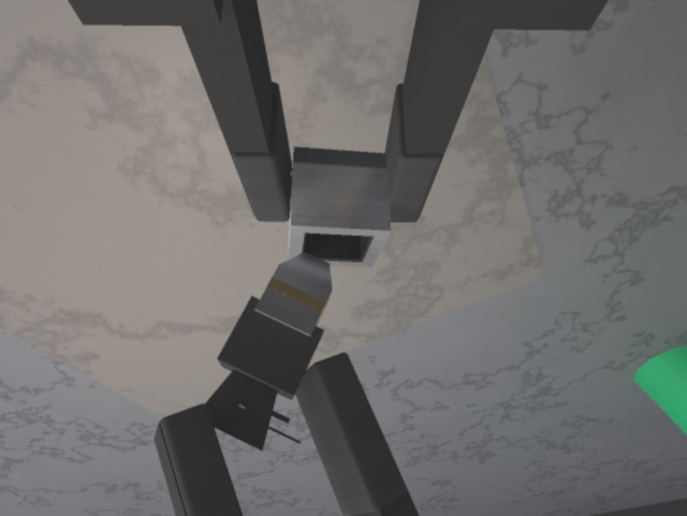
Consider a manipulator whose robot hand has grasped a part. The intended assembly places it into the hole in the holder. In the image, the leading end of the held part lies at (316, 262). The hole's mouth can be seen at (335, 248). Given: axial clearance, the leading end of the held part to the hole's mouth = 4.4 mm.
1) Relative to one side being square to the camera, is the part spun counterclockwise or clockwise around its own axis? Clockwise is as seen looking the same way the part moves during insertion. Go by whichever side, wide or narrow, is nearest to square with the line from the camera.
Counterclockwise

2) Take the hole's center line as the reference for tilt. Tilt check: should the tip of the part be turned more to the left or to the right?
left

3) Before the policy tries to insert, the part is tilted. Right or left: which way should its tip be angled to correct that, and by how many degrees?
Left, 24 degrees

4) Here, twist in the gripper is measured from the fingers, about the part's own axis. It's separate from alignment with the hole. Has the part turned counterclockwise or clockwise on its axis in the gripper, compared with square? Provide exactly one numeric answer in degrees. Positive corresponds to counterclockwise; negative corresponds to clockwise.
24
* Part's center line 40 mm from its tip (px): (245, 401)
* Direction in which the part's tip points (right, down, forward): [0.40, -0.83, 0.39]
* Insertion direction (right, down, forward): [-0.01, -0.92, 0.39]
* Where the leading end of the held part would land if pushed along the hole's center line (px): (316, 247)
